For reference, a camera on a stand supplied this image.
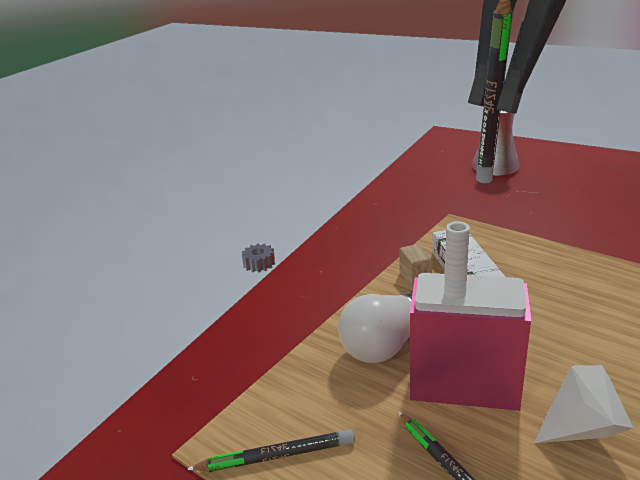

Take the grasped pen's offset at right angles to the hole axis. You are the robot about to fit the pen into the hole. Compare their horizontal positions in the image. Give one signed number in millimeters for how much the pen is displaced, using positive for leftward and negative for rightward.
-12 mm
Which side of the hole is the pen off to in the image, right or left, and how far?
Right, 12 mm
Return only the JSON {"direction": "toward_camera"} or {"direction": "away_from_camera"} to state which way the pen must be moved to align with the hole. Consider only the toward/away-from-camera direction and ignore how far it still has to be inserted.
{"direction": "away_from_camera"}
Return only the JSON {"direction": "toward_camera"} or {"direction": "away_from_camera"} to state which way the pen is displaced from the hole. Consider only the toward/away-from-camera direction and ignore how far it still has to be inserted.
{"direction": "toward_camera"}
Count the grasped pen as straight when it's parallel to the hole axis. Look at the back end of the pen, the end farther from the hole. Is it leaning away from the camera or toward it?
Toward it
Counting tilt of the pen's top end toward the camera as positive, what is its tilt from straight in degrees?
5.2°
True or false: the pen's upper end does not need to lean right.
true
